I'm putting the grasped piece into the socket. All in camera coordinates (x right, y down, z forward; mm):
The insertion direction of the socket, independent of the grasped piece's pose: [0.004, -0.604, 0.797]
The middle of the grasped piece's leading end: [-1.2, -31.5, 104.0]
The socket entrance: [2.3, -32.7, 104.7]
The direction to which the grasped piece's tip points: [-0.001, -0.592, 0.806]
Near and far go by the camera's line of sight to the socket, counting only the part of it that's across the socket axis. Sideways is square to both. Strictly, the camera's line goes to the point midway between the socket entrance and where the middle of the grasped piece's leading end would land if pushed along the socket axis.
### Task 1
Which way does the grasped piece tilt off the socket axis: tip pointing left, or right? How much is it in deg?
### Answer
0°
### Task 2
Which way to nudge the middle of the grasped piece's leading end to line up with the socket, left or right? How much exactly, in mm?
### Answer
3.5 mm right
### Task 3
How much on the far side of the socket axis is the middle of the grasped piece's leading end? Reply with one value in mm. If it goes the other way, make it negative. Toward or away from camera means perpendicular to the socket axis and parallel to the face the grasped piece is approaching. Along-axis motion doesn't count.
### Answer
0.5
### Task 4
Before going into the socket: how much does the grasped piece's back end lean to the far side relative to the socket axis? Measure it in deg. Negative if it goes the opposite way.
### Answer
-1
